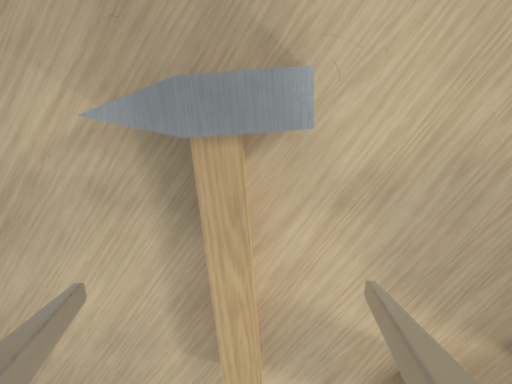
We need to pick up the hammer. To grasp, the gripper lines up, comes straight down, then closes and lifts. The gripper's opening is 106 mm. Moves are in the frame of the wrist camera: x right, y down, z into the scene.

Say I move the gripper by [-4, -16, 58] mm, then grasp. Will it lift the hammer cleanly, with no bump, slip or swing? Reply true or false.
false
